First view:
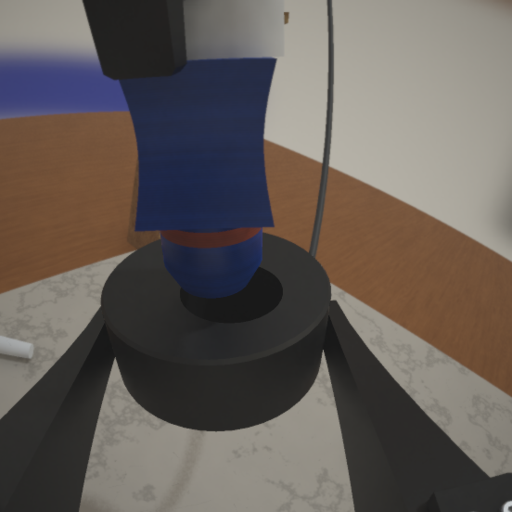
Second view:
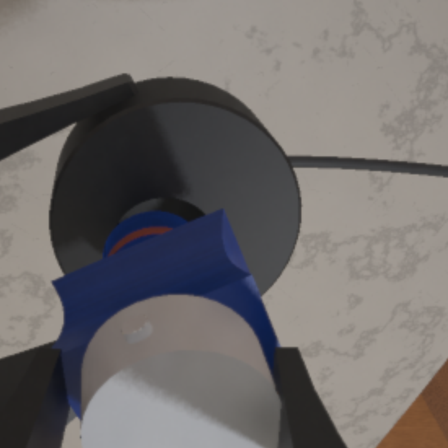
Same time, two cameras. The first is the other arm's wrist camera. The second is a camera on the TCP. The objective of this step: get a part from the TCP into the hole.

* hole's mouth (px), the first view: [231, 289]
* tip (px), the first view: [214, 276]
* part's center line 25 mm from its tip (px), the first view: [209, 191]
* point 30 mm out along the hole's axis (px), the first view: [227, 192]
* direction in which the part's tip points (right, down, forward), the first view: [0.02, 0.83, 0.56]
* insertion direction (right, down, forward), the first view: [0.02, 0.83, 0.56]
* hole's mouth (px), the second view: [164, 248]
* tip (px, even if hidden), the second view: [151, 247]
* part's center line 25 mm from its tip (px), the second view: [159, 292]
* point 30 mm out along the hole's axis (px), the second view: [175, 301]
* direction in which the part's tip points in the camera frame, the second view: [-0.13, -0.49, 0.86]
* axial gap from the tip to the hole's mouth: 6.1 mm
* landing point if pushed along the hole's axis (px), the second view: [150, 237]
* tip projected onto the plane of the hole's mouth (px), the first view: [215, 294]
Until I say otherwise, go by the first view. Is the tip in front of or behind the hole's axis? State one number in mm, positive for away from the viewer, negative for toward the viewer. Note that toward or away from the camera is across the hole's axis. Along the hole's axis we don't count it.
-2.1
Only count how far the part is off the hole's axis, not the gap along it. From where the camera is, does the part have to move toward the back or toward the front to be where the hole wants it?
back
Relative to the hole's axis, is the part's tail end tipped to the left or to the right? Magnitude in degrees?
0°
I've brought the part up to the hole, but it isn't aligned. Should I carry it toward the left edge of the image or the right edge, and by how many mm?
The right edge, 4.6 mm
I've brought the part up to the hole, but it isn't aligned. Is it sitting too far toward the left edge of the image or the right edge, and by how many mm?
The left edge, 4.6 mm
